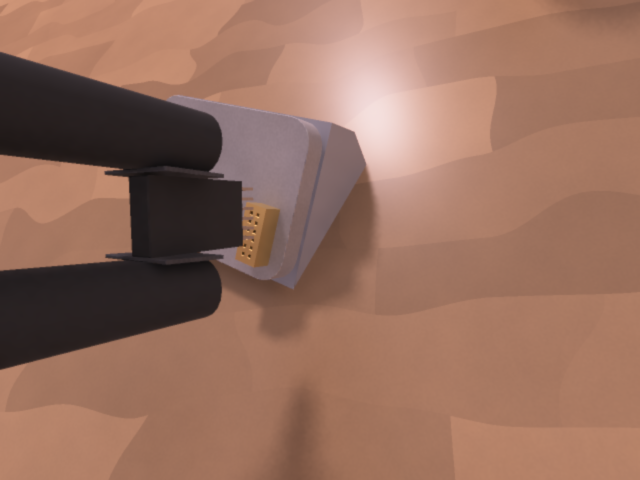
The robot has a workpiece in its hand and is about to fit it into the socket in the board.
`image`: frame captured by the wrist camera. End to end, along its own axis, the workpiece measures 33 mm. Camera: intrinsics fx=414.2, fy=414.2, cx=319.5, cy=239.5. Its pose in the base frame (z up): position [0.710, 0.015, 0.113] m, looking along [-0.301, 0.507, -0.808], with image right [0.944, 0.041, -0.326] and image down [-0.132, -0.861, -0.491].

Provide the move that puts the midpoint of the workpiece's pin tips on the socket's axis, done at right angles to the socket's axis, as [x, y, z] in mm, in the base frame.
[-8.9, -2.9, -4.4]

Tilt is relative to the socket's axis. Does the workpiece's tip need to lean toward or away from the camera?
It needs to lean toward the camera.

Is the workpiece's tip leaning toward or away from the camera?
It's leaning away from the camera.

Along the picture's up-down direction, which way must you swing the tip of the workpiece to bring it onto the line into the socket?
Downward

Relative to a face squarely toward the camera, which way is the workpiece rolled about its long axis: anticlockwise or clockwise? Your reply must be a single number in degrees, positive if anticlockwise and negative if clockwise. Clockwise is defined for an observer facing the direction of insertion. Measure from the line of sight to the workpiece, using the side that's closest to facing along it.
-2

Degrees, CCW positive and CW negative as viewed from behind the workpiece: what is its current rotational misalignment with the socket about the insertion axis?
15°

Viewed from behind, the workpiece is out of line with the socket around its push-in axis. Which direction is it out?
Counterclockwise

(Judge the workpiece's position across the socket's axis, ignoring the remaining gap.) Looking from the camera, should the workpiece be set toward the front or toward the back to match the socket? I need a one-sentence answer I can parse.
It should be set toward the back.

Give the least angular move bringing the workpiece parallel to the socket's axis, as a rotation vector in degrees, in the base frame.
[-3, -1, -1]

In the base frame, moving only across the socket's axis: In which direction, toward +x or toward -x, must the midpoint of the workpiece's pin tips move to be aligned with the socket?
-x

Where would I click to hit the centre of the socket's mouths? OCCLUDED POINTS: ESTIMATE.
x=250, y=234

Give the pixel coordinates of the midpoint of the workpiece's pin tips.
x=248, y=213

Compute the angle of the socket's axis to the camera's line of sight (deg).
42

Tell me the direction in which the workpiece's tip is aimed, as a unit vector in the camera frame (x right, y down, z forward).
[0.51, -0.08, 0.86]

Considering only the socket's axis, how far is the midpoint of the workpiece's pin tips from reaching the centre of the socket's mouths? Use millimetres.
9.9 mm

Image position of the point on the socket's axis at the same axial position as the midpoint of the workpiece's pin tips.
x=225, y=235

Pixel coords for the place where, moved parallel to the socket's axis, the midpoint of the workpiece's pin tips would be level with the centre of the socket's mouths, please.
x=272, y=214
